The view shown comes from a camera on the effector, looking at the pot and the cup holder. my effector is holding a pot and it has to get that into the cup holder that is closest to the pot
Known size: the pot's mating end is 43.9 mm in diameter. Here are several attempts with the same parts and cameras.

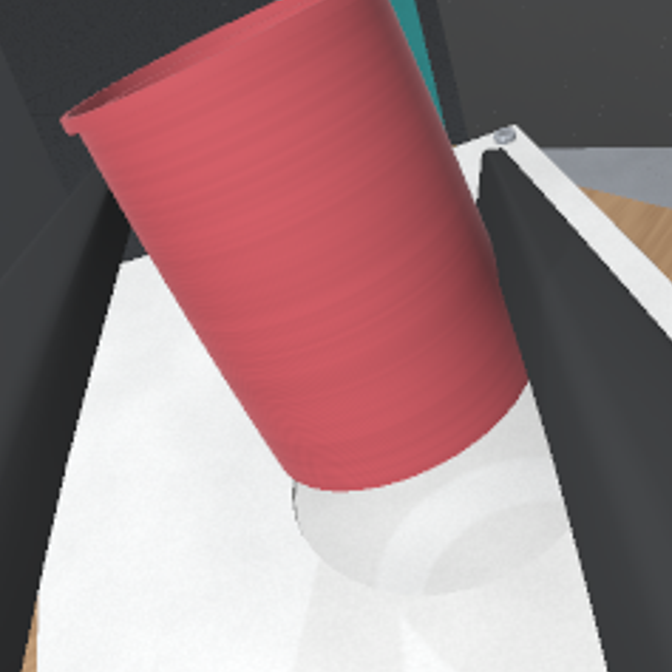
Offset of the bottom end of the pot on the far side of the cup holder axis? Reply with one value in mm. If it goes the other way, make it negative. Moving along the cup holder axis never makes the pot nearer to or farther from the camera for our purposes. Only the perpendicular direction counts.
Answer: -0.2

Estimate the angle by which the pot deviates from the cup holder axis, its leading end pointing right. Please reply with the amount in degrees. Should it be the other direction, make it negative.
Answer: 9

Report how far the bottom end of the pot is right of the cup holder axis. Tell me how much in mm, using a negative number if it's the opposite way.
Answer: -3.0

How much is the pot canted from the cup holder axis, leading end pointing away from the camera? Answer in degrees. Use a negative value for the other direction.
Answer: -15

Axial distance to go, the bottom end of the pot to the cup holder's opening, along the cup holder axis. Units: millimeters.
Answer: 19.5 mm

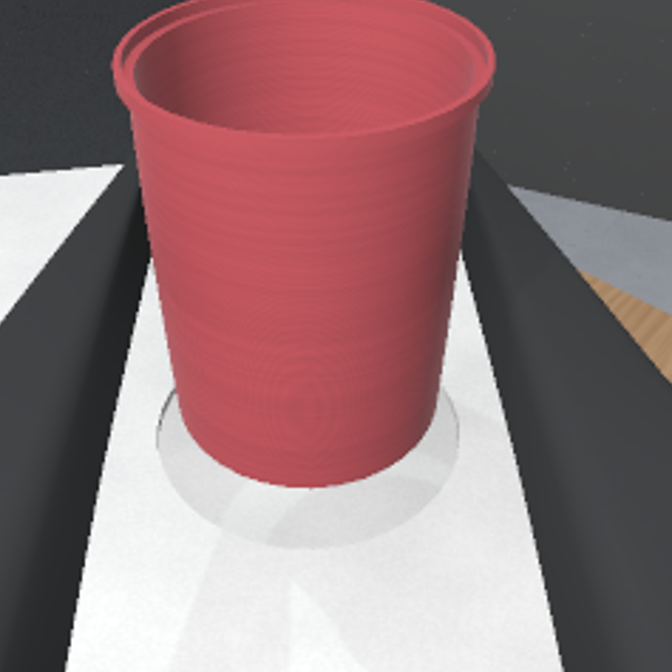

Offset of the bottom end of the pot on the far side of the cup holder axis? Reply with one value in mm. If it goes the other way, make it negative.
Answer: 0.0

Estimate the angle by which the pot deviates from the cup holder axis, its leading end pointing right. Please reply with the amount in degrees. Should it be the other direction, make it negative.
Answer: 0

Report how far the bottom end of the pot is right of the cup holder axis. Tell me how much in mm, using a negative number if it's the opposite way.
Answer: 0.0

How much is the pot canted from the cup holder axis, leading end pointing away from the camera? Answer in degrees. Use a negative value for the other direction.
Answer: 0

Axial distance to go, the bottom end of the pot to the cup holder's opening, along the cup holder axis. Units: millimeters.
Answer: 10.0 mm

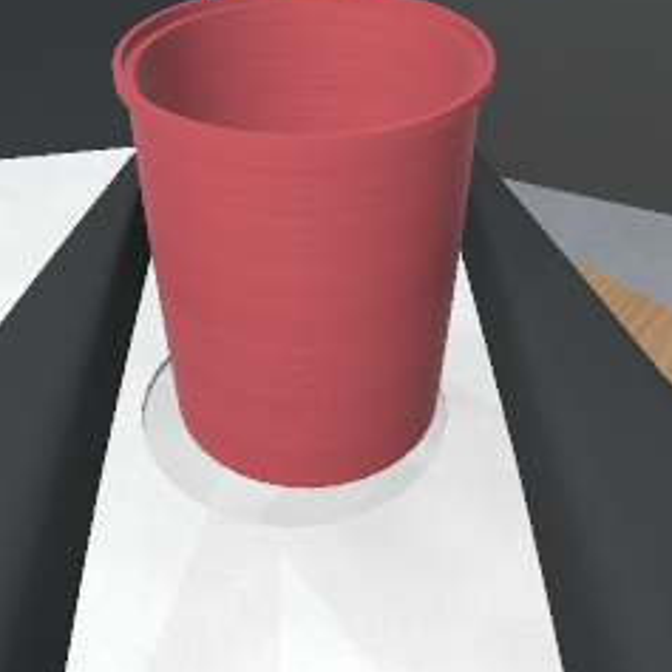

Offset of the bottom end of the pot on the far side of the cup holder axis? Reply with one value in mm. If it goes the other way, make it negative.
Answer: -1.8

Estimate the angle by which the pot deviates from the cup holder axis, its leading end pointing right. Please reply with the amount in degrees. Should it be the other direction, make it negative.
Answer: 0

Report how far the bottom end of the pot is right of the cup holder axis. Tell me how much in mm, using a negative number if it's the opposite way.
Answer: 2.5

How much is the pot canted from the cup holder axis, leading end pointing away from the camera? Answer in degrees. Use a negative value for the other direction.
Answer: 0

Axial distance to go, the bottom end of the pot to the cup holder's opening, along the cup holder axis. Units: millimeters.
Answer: 6.2 mm

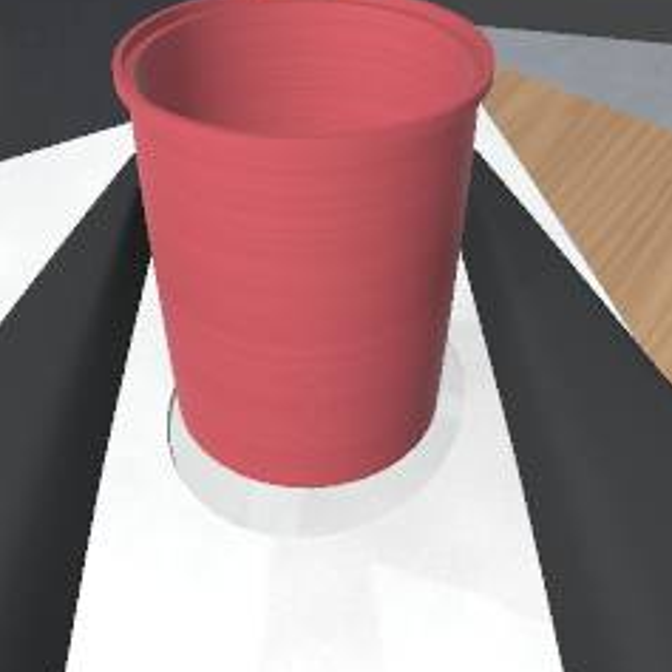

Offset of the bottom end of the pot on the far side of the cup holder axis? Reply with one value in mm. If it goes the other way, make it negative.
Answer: -1.3

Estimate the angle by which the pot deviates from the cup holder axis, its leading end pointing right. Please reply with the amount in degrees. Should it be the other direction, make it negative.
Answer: -14

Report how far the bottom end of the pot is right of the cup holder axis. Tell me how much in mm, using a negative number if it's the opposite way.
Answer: 0.2

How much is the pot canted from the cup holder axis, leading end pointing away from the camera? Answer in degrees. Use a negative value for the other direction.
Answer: -7

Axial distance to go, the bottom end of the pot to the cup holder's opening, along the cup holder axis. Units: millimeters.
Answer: 5.9 mm

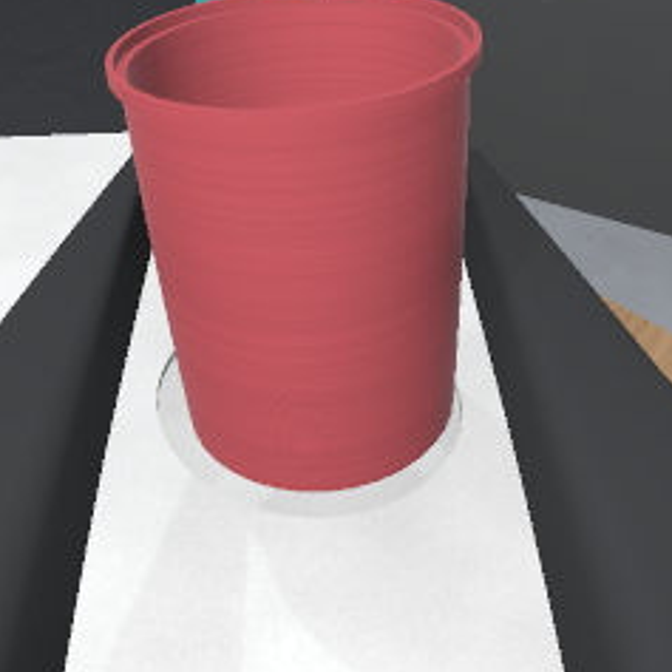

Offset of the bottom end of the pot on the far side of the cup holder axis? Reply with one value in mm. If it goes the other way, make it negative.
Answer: -4.6

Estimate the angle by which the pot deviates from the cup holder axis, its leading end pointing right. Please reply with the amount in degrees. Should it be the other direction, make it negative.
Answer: 7

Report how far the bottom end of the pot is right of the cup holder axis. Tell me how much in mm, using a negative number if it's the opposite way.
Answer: 1.8

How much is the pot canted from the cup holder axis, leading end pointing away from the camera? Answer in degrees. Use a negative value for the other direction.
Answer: -3

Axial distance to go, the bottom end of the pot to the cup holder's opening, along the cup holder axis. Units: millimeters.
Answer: 5.1 mm
